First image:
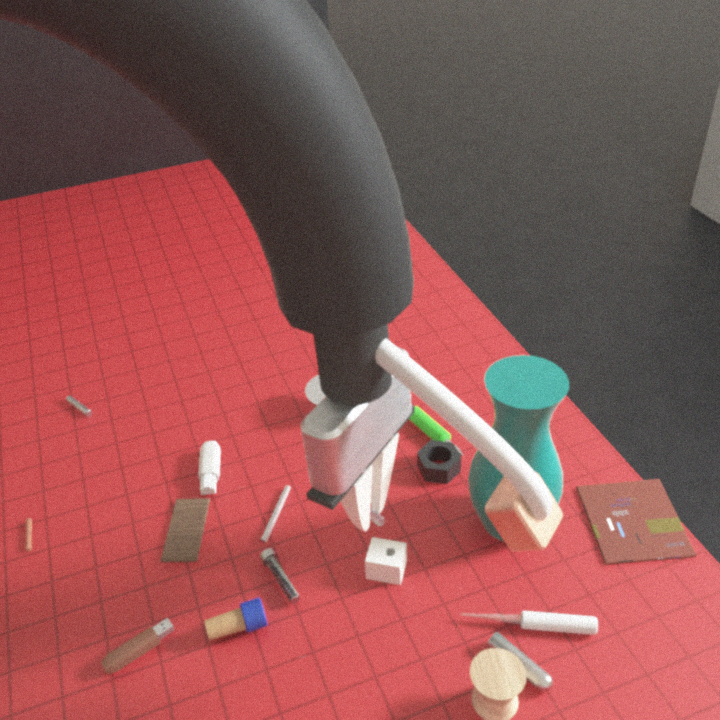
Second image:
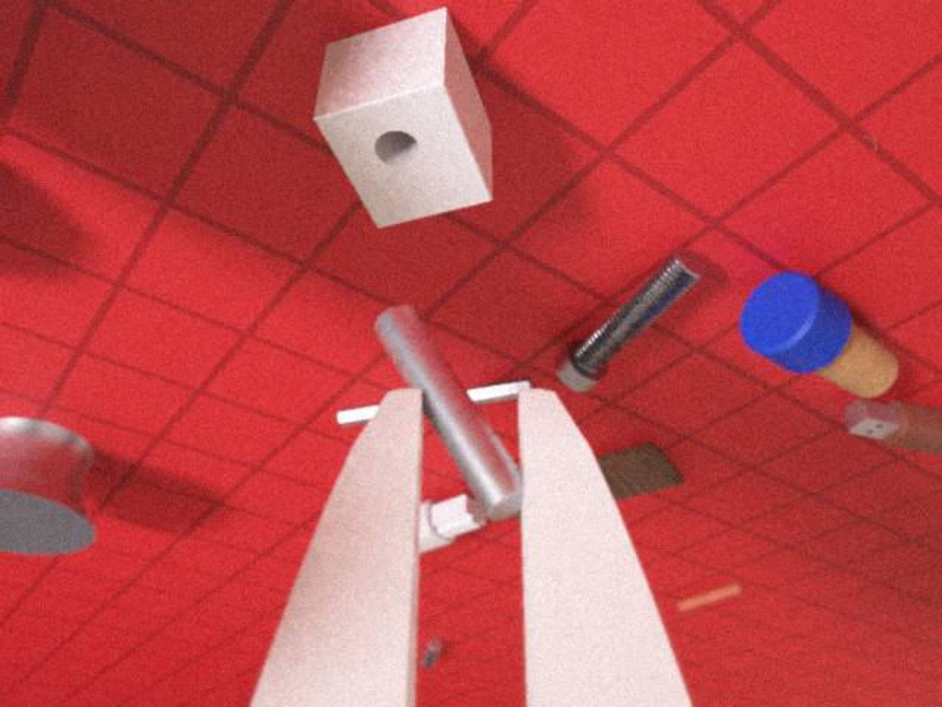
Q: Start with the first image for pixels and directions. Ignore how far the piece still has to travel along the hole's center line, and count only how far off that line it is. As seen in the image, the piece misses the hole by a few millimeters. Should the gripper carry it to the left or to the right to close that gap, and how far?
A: To the right, 6.2 mm
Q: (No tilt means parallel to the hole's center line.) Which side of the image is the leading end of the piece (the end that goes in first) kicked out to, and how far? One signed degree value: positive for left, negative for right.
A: -17°
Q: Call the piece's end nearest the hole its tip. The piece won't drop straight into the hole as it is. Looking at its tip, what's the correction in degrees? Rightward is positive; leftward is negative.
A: -17°
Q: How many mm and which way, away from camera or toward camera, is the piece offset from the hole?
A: 3.3 mm away from the camera.
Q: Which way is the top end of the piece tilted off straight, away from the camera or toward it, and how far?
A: Toward the camera, 24 degrees
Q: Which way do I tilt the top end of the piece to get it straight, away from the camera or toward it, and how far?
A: Away from the camera, 24 degrees
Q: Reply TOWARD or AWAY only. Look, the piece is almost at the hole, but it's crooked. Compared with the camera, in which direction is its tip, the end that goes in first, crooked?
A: AWAY
